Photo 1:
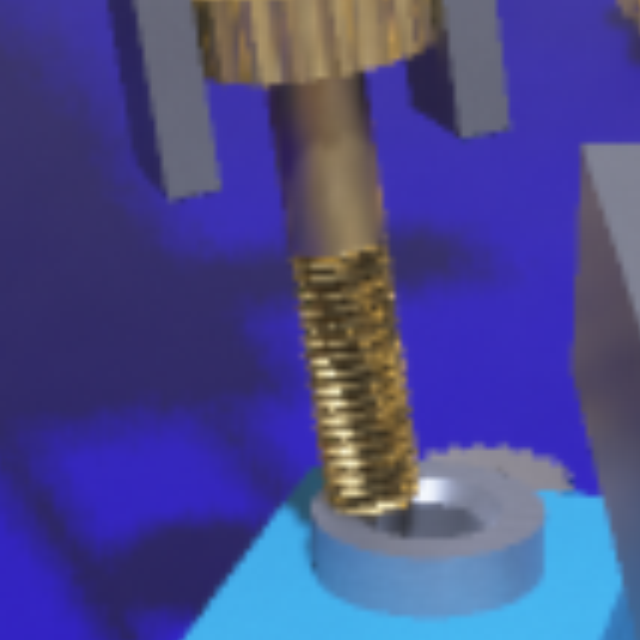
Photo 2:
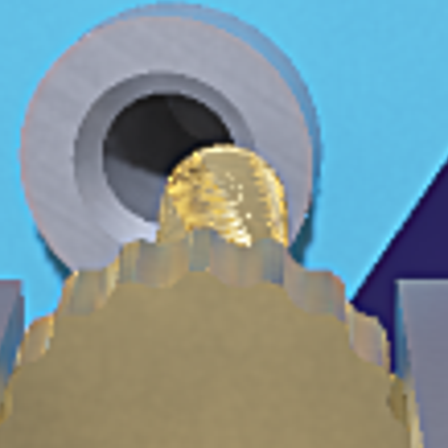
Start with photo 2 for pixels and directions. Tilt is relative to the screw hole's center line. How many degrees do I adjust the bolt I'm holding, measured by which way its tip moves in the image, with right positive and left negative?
6.8°
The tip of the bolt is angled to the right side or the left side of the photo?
It is angled to the left side.
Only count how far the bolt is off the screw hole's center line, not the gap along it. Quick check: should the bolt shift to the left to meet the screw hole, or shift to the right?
It should shift to the left.
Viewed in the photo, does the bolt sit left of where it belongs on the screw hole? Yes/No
No
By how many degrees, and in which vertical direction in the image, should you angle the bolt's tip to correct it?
2.4° down
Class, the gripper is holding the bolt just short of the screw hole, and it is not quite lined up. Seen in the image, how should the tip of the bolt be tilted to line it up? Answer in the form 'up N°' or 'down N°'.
down 2.4°
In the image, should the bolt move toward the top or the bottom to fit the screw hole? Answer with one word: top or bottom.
top
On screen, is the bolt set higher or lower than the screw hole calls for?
lower
